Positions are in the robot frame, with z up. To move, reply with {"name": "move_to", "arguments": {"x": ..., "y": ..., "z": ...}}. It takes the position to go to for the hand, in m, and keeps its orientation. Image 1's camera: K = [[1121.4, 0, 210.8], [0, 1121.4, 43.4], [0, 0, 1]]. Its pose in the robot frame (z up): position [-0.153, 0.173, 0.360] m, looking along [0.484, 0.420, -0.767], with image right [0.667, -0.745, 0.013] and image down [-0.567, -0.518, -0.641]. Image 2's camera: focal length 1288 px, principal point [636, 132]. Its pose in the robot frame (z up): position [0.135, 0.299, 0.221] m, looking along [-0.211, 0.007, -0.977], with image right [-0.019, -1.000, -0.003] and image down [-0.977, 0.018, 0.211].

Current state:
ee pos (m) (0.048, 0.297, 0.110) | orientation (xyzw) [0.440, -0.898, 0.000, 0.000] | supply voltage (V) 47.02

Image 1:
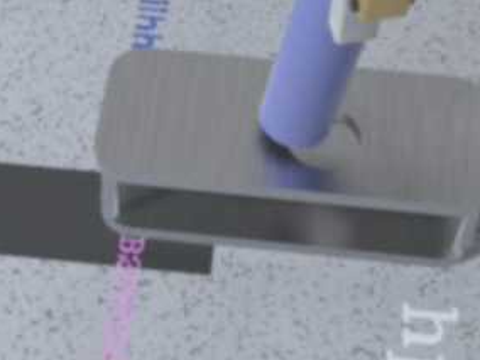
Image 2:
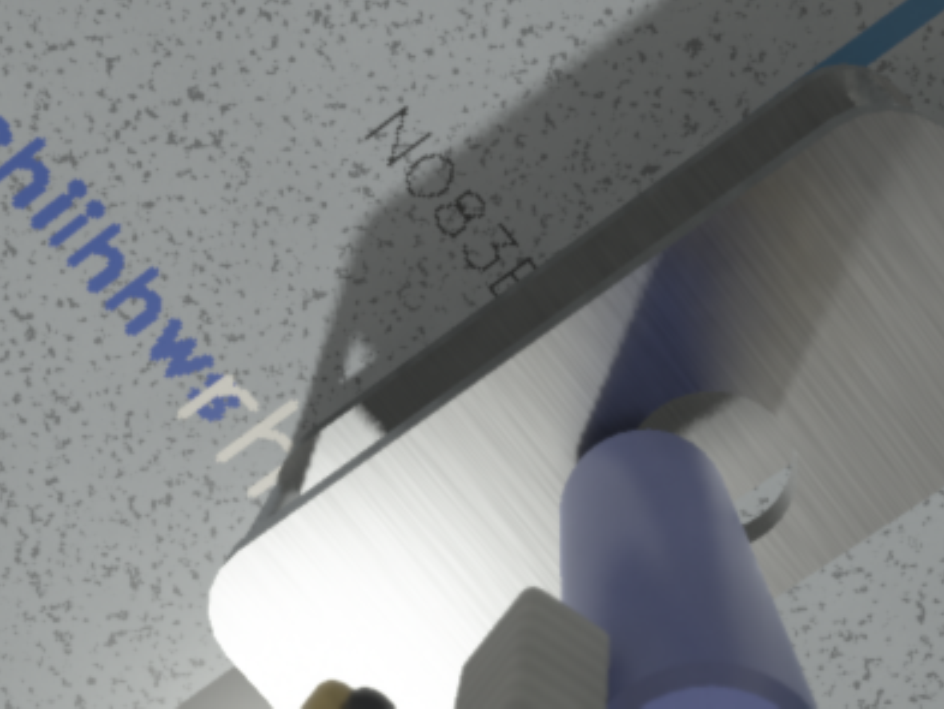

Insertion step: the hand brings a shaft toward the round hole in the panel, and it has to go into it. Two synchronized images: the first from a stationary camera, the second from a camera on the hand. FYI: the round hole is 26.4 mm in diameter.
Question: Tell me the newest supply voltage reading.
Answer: 47.02 V

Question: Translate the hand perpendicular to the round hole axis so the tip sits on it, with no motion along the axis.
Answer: {"name": "move_to", "arguments": {"x": 0.052, "y": 0.287, "z": 0.110}}
